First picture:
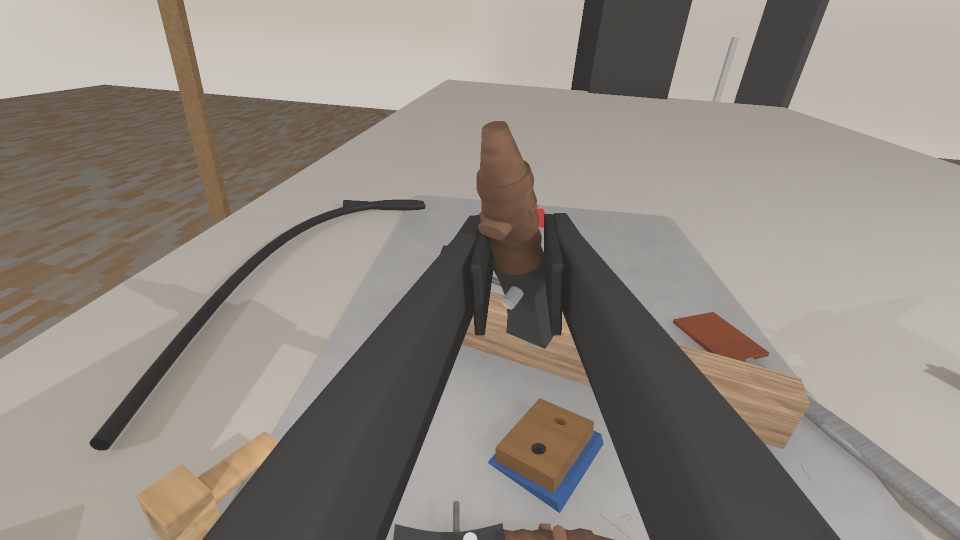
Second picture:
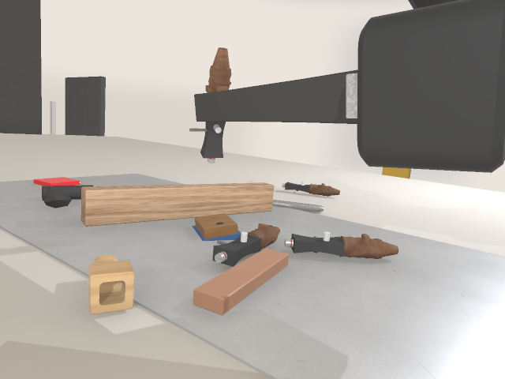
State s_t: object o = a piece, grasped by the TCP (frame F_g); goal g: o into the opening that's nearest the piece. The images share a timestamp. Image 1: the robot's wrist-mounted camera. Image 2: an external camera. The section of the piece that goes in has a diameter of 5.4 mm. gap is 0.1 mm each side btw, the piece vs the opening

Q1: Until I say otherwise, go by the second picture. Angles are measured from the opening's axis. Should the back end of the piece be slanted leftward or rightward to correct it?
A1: It should be slanted leftward.
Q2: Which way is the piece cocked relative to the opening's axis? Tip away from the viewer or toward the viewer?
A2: away
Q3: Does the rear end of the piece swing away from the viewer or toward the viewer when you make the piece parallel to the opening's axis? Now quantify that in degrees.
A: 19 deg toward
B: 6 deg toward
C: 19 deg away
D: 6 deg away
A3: C
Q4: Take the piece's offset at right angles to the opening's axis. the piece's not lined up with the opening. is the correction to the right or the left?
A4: to the right
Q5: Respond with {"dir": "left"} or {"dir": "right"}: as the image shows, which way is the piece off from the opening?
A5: {"dir": "left"}
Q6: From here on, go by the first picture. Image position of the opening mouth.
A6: (538, 448)
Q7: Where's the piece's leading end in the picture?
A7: (534, 340)
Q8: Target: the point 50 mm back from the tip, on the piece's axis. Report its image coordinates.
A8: (512, 225)
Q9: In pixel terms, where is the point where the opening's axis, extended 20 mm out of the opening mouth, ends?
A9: (538, 406)
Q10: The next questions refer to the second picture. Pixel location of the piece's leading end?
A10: (211, 161)
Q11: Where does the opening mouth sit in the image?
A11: (219, 223)
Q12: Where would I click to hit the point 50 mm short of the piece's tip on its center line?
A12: (218, 93)
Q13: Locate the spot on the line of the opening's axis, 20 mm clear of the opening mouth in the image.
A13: (217, 197)
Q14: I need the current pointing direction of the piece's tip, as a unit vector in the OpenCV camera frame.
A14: [-0.15, 0.86, 0.49]
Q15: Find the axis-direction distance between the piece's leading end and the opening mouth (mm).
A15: 46.6 mm
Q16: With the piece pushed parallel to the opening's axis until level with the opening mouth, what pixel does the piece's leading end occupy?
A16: (216, 223)
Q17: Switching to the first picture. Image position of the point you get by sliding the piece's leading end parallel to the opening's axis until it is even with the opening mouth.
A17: (534, 443)
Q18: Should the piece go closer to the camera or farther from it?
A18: Closer
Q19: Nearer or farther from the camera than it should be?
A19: farther
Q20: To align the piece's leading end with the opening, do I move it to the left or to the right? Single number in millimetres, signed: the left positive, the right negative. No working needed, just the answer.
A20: -1.6
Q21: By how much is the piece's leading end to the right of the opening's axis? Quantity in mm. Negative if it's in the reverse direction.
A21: -1.6
